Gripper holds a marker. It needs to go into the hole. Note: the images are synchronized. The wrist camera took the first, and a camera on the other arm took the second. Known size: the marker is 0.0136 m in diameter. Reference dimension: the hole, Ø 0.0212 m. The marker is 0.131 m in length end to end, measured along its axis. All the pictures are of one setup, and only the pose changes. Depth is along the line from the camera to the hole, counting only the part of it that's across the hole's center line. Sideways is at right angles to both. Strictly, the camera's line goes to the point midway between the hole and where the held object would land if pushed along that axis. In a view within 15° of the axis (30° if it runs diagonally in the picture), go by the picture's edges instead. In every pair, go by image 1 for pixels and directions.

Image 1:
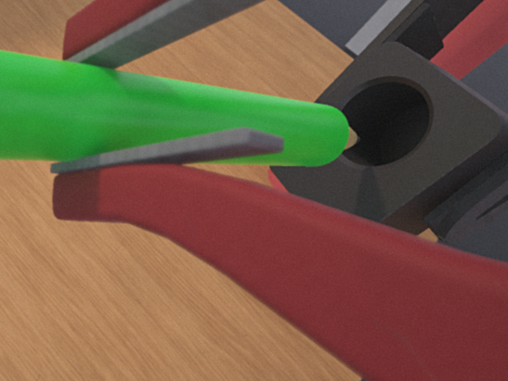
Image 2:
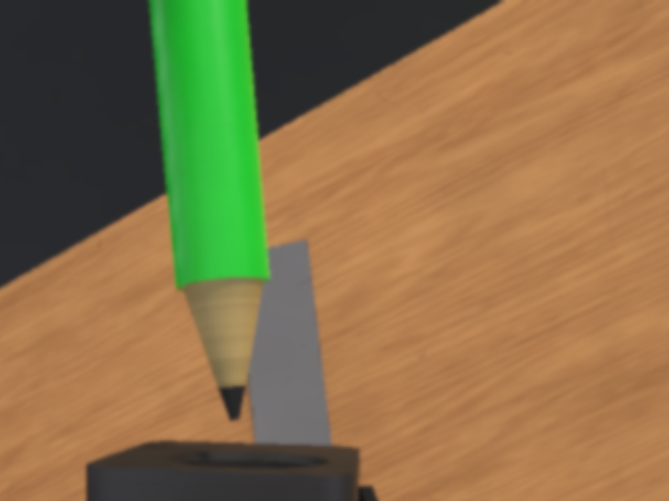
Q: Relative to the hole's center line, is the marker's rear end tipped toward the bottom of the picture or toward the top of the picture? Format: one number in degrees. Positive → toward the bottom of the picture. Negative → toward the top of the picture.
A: +5

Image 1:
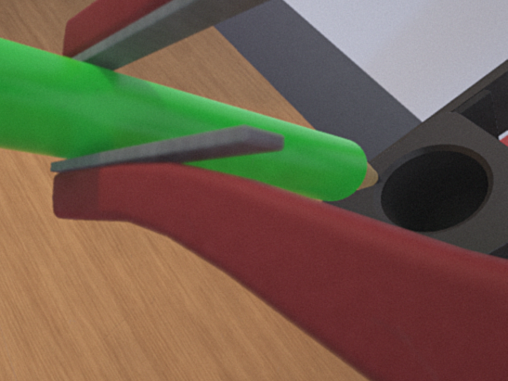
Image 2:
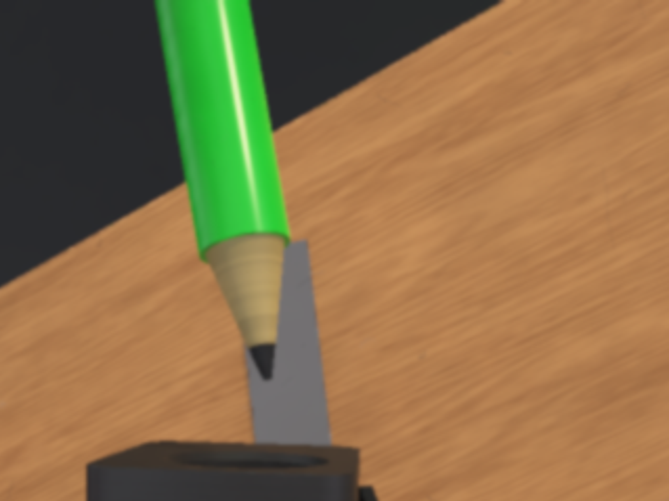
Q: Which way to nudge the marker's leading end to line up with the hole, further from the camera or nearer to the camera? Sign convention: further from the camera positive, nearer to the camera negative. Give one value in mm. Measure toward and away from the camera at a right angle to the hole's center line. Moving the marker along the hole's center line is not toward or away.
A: -2
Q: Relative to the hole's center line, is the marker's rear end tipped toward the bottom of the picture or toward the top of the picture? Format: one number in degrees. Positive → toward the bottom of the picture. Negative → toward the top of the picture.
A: +11

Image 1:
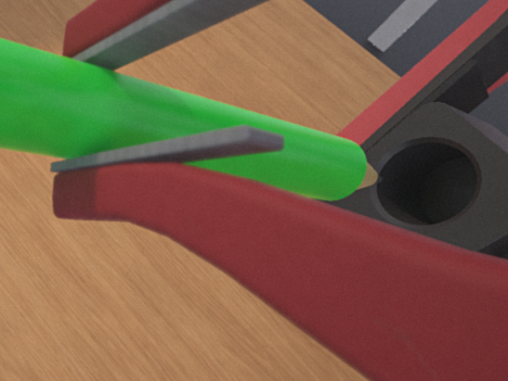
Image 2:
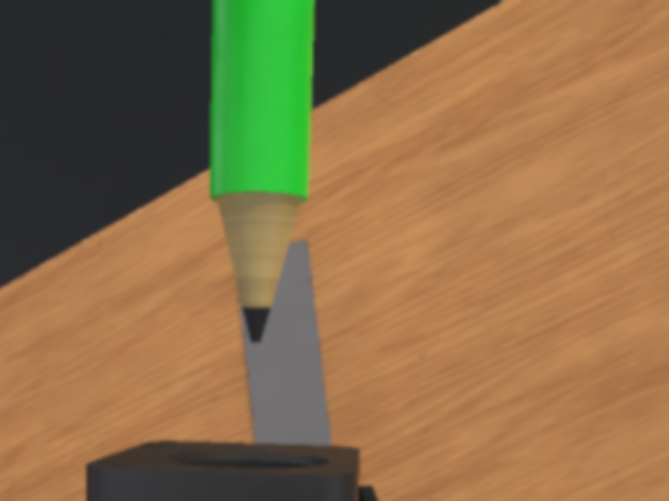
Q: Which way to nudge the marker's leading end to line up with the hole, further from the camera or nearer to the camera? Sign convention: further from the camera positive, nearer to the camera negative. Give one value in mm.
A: -2
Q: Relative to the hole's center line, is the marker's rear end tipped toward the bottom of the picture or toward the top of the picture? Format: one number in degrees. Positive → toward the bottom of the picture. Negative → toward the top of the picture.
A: 0

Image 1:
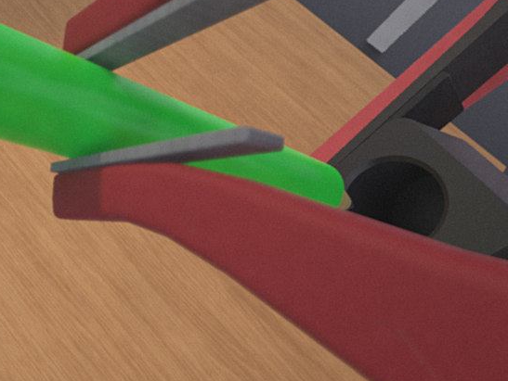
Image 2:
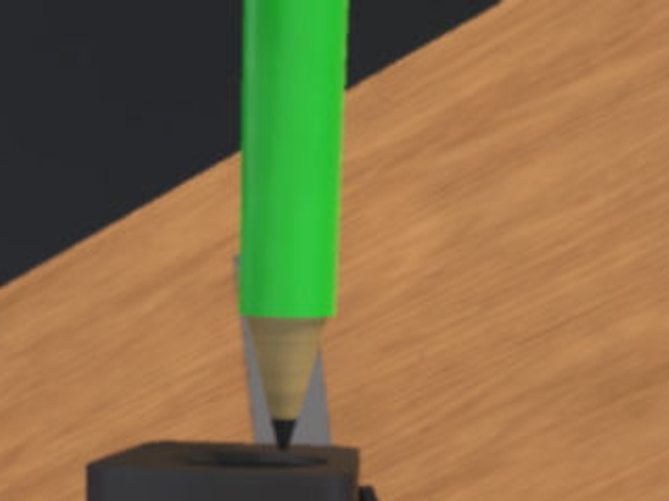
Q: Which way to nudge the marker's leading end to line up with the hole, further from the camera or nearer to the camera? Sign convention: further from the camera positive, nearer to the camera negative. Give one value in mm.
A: -7
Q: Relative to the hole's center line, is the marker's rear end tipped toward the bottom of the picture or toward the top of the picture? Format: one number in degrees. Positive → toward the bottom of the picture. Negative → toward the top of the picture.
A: -5

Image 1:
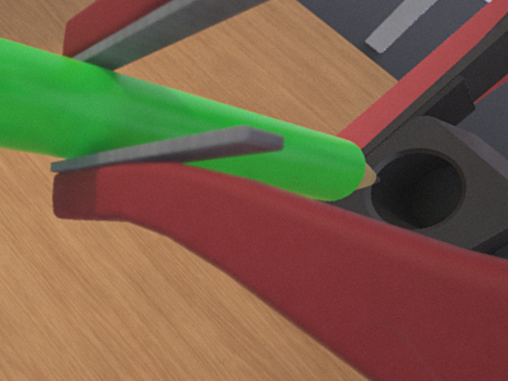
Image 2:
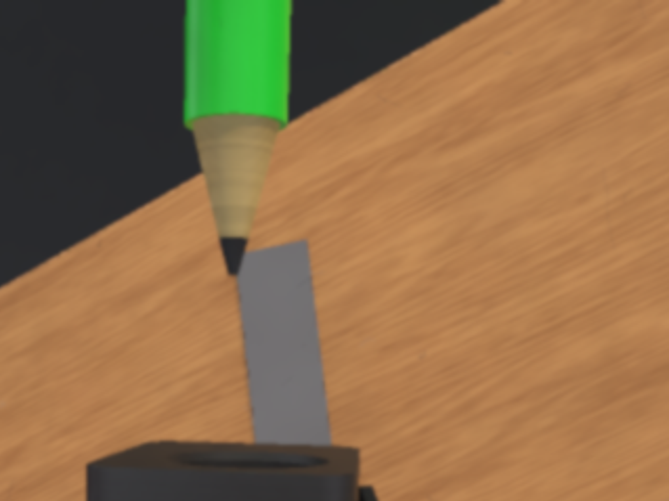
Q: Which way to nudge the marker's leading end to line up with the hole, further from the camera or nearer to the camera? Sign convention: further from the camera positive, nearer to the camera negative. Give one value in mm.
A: +3
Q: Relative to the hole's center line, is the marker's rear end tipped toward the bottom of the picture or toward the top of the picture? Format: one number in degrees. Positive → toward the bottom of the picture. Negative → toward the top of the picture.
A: 0

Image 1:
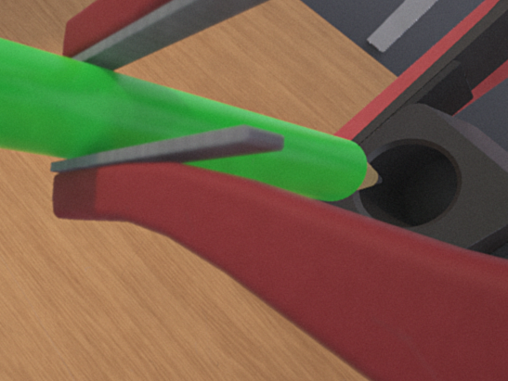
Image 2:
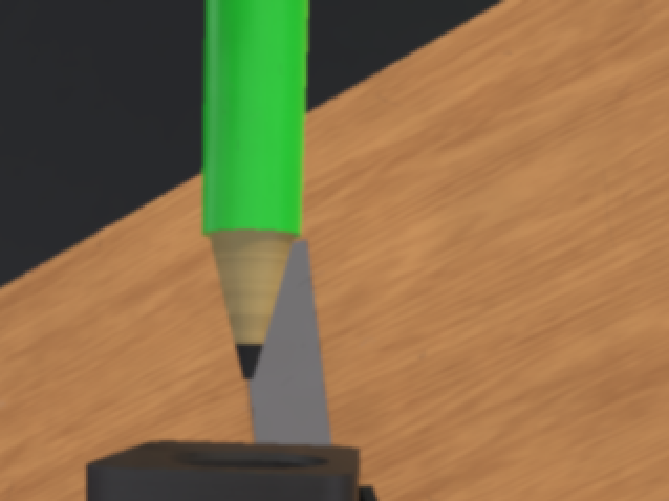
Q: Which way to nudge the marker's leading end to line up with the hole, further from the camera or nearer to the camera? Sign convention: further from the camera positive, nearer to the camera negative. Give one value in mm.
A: 0
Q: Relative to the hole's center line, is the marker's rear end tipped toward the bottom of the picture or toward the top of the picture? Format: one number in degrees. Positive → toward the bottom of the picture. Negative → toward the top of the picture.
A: 0
